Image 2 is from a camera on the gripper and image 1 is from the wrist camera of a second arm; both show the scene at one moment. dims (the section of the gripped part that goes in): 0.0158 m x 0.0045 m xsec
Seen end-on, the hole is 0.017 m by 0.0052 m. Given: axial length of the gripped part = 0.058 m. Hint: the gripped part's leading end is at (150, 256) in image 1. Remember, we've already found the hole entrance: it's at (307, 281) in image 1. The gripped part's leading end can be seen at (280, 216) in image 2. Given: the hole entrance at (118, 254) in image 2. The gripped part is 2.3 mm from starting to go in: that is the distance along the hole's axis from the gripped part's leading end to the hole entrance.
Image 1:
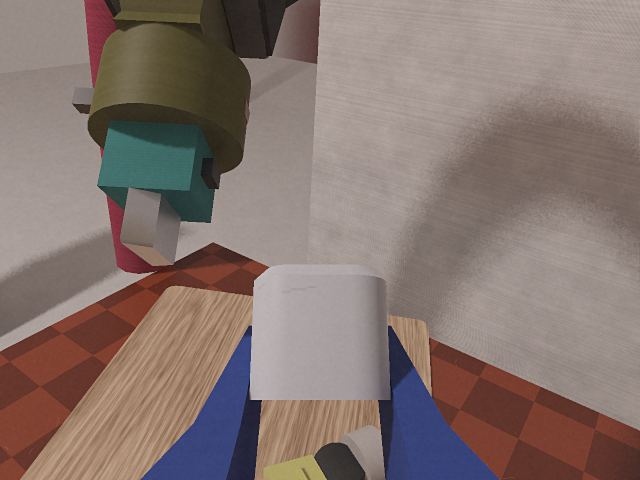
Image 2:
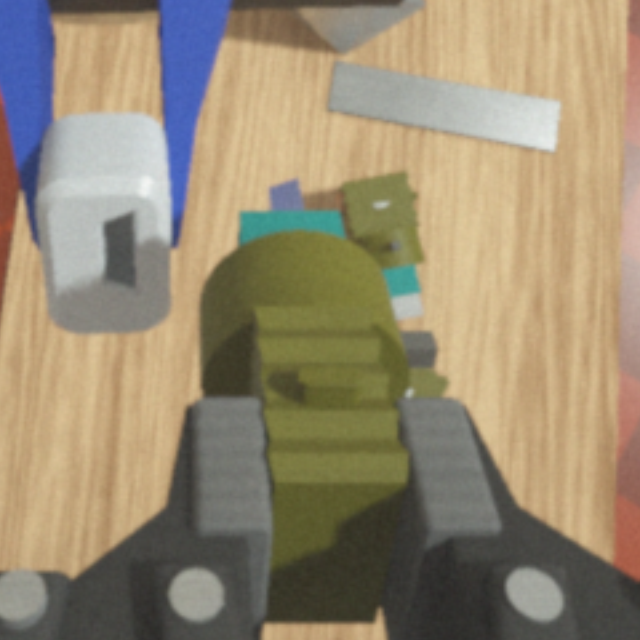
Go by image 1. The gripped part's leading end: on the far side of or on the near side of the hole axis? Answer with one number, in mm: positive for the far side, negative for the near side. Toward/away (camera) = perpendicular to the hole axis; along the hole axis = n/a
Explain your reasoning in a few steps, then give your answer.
Image 1: tip at (150, 256), hole at (307, 281)
Image 2: tip at (280, 216), hole at (118, 254)
Let g be the gap along the axis, d the offset away from image 1's camera, and s the offset to the right in image 1
s ≈ -26.9 mm
In image 1 it looks 4.1 mm out along the axis: 0.98 g - 0.22 d - 0.03 s = 4.1
In image 2 it looks -5.8 mm out along the axis: 0.66 g + 0.73 d + 0.16 s = -5.8
Solving: g = 2.4 mm, d = -4.2 mm
Answer: -4.2
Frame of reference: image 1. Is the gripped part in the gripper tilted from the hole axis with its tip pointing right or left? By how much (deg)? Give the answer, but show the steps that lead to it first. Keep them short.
Tip at (150, 256)
50 mm back along its center line: (190, 6)
If it were straight, that would be at (176, 9)
The difference has a component of 14.4 px right
At about 5.34 px/mm, that's 14.4 / 5.34 = 2.7 mm
Its rear end leans asin(2.7 / 50) = 3° that way, so its tip points left
Answer: 3 degrees left
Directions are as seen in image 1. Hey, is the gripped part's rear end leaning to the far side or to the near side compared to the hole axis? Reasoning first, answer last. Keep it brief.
Tip at (150, 256)
50 mm back along its center line: (190, 6)
If it were straight, that would be at (176, 9)
The difference has a component of 5.0 px to the near side
At about 3.77 px/mm, that's 5.0 / 3.77 = 1.3 mm
Its rear end leans asin(1.3 / 50) = 1° that way, so its tip points to the far side
Answer: Near side
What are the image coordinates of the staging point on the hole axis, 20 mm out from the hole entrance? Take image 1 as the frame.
(308, 180)
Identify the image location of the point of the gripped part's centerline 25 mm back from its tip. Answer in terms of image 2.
(296, 330)
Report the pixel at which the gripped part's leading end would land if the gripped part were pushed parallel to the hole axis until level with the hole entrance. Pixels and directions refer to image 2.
(278, 206)
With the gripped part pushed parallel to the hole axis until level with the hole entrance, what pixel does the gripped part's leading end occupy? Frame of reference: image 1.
(149, 269)
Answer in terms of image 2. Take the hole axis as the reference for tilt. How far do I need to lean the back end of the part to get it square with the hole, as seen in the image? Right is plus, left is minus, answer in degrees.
3°
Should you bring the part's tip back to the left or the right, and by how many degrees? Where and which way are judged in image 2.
The left, 3°
